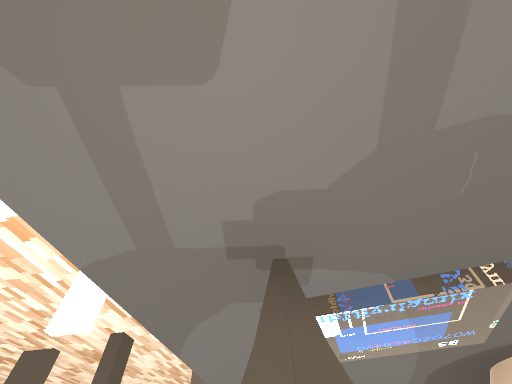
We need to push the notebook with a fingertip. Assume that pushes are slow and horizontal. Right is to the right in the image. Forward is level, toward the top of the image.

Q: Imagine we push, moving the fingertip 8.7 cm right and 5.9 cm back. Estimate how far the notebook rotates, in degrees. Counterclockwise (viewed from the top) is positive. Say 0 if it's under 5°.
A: -26

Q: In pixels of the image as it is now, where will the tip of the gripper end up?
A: (417, 316)

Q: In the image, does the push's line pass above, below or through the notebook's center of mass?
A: Above it

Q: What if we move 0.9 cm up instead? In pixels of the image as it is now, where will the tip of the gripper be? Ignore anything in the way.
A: (281, 280)

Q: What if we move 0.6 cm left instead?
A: (266, 262)

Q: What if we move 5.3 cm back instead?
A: (274, 315)
